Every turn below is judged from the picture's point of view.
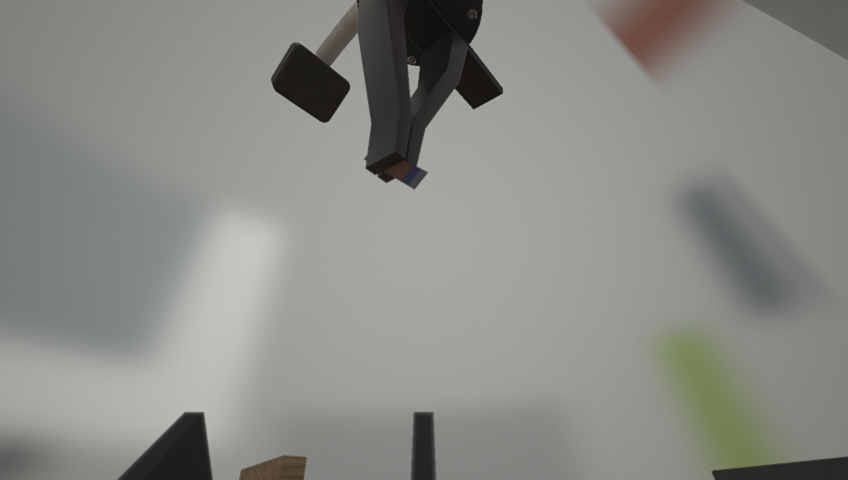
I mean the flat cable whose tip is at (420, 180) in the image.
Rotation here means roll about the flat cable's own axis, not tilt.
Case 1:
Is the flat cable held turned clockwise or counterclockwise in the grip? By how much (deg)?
clockwise, 5 degrees
